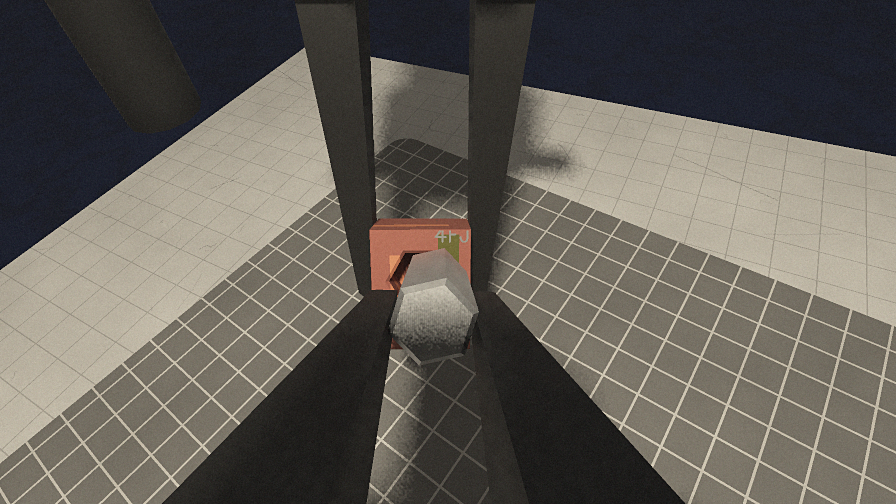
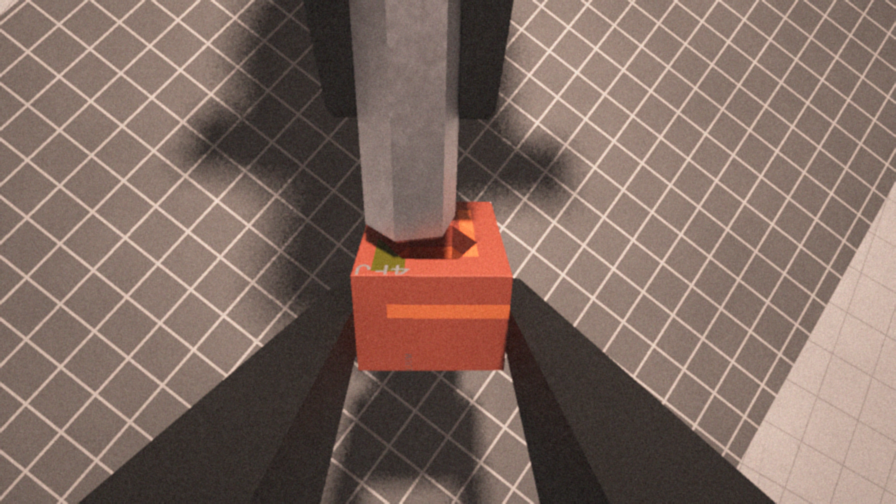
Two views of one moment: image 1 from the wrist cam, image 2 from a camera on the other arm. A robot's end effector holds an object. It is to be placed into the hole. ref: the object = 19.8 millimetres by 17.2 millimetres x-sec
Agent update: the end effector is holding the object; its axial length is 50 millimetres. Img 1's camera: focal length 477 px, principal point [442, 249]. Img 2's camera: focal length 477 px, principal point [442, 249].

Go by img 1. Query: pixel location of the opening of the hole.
[422, 281]
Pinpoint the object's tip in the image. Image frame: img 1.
[435, 277]
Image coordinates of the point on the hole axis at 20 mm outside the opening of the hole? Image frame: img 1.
[419, 301]
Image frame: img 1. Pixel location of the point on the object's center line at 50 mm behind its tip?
[432, 323]
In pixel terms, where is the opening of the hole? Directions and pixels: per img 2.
[430, 238]
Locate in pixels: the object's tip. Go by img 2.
[411, 224]
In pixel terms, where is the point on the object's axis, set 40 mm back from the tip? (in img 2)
[407, 23]
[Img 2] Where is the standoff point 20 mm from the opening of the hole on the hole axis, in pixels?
[431, 152]
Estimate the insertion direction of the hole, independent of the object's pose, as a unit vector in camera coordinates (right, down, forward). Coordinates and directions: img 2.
[-0.02, 0.89, 0.45]
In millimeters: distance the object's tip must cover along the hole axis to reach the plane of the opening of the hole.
5 mm
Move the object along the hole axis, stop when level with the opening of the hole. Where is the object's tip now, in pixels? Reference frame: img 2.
[411, 243]
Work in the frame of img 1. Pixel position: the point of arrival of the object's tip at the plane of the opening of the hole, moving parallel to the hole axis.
[435, 273]
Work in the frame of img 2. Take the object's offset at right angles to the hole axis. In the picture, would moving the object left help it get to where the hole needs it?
No
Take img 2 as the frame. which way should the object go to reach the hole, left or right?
right
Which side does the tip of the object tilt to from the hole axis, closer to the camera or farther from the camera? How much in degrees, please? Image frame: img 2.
Farther, 5°
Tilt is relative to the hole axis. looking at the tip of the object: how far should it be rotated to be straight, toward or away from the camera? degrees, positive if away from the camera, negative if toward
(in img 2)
-5°
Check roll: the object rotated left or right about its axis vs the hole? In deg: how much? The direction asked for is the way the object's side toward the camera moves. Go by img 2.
Right, 13°
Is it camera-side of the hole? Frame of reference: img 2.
Yes.
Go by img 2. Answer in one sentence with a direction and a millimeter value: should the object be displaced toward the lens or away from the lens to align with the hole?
It should be displaced 3 mm away from the lens.
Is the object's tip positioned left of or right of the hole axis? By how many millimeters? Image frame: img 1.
Right, 4 mm
